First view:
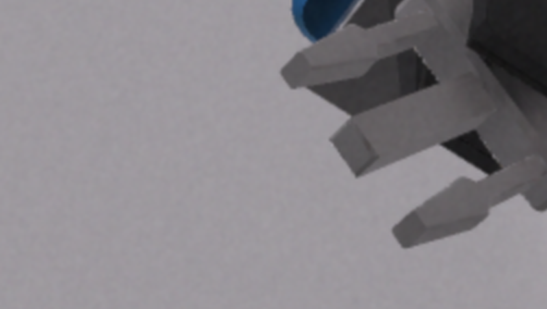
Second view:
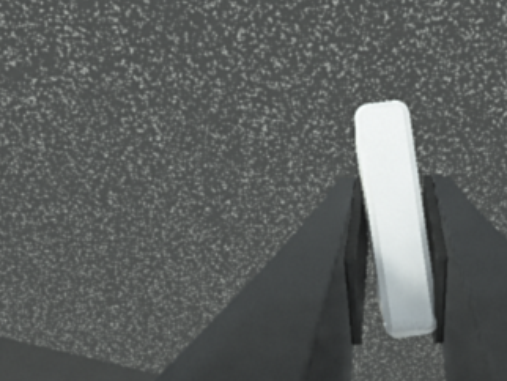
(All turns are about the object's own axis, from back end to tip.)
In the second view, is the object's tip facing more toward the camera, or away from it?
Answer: away

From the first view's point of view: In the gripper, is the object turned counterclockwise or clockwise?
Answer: clockwise

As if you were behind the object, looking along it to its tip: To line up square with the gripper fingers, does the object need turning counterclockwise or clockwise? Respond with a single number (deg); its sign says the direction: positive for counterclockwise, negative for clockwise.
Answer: -6.9

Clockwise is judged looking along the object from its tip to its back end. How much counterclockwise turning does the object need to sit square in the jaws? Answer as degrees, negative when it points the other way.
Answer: 6.9

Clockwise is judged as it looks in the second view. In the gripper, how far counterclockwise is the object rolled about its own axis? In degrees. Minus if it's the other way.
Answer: 6.9
